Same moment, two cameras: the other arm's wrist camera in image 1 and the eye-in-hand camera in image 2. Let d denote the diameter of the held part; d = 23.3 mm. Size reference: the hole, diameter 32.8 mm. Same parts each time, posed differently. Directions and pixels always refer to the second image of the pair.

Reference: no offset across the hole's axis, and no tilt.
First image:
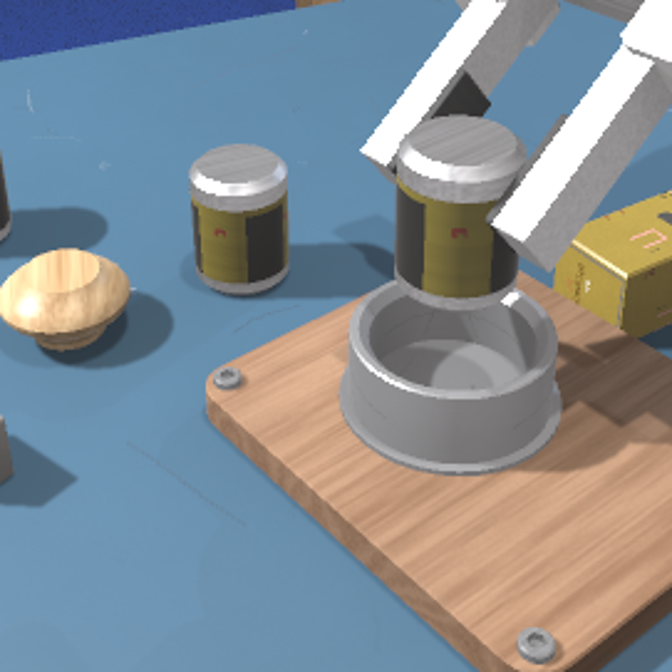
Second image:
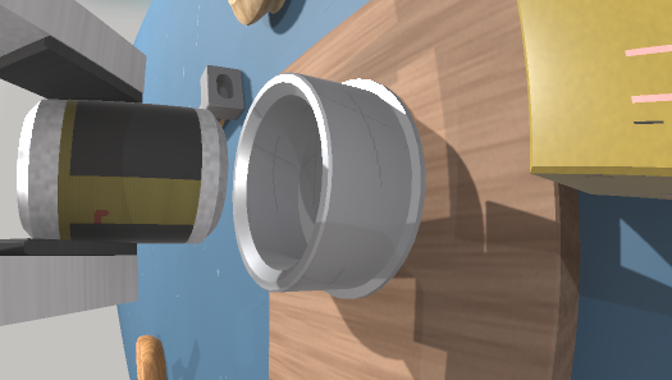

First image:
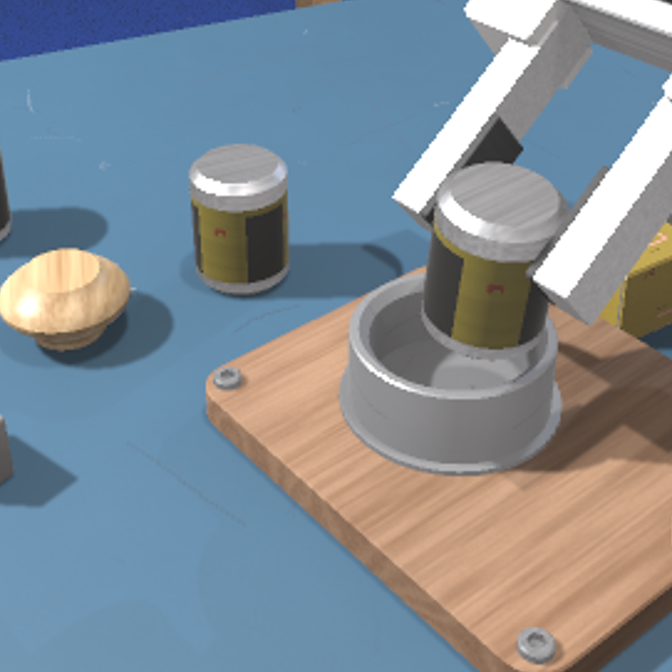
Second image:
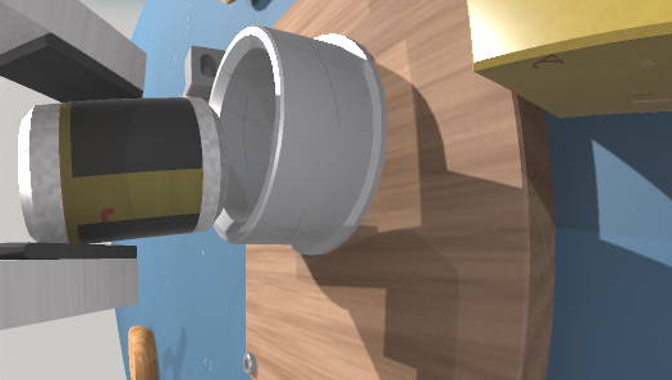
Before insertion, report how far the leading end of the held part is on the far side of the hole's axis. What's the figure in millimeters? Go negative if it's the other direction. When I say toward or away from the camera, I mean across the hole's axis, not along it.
-2.5

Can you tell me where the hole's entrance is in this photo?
(232,133)

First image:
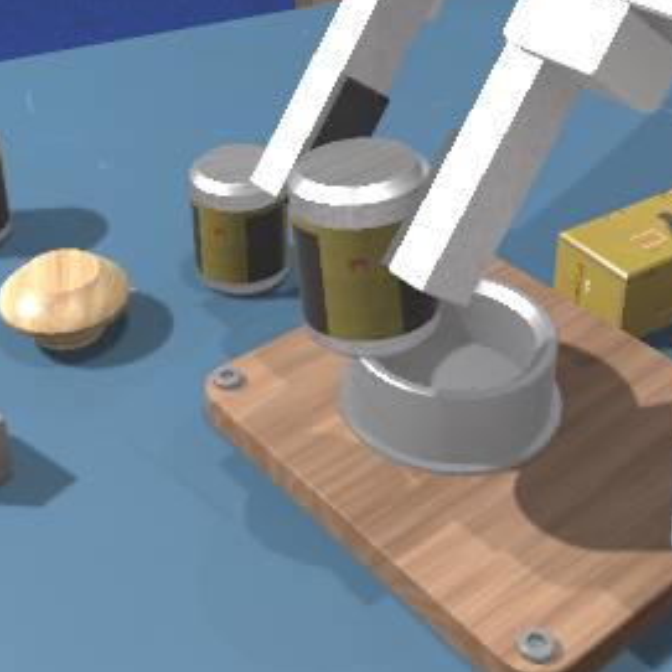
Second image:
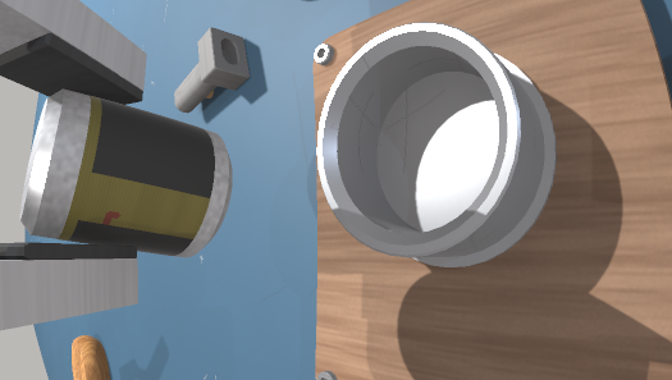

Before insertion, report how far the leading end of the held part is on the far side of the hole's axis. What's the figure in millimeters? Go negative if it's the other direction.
25.3

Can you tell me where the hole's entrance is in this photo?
(402,133)
